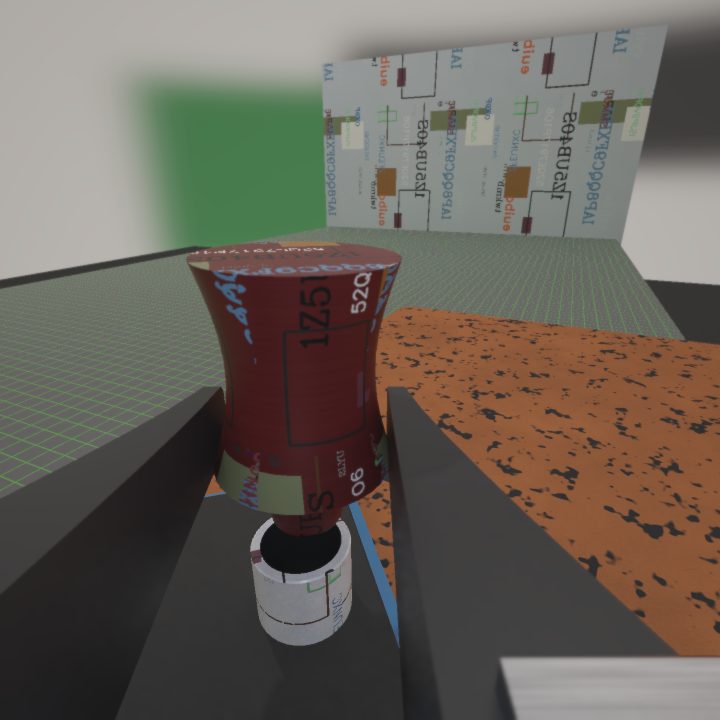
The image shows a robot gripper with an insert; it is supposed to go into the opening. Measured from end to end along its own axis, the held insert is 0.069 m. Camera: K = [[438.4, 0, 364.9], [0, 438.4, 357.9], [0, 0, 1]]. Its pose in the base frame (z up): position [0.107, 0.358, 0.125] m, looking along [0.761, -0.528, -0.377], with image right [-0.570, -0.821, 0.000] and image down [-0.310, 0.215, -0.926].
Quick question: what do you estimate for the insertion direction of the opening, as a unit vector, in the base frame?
[0.00, 0.00, -1.00]

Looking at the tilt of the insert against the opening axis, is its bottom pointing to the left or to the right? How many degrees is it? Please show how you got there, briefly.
Bottom at (307, 511)
50 mm back along its center line: (300, 337)
If it were straight, that would be at (296, 337)
The difference has a component of 4.2 px to the right
At about 4.43 px/mm, that's 4.2 / 4.43 = 0.9 mm
Its rear end leans asin(0.9 / 50) = 1° that way, so its bottom points to the left
Answer: 1° left

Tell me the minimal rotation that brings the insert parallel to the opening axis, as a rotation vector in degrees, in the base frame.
[-1, 1, 0]

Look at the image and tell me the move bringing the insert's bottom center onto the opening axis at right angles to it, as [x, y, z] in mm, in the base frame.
[-2.2, 3.4, 0.0]

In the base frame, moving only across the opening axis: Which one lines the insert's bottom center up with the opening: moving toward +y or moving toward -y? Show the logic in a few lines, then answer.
Move to the right ≈ -2.2 mm, along [-0.42, -0.91, 0.00]
Move away from the viewer ≈ -3.4 mm, along [0.91, -0.42, 0.00]
y: -2.2 × -0.91 + -3.4 × -0.42 = 3.4 mm
Answer: +y

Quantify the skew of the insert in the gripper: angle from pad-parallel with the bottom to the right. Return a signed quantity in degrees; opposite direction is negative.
-1

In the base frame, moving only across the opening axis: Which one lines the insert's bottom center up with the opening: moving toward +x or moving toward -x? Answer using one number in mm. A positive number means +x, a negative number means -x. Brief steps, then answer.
Move to the right ≈ -2.2 mm, along [-0.42, -0.91, 0.00]
Move away from the viewer ≈ -3.4 mm, along [0.91, -0.42, 0.00]
x: -2.2 × -0.42 + -3.4 × 0.91 = -2.2 mm
Answer: -2.2

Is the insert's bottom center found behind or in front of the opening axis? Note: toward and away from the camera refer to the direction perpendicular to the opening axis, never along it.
behind

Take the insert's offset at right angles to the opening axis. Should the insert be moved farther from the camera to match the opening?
No
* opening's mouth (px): (301, 540)
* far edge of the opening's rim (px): (299, 512)
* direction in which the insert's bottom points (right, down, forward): [-0.02, 0.93, 0.38]
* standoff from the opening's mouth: 6.5 mm
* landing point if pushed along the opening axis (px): (308, 530)
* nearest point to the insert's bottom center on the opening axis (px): (299, 521)
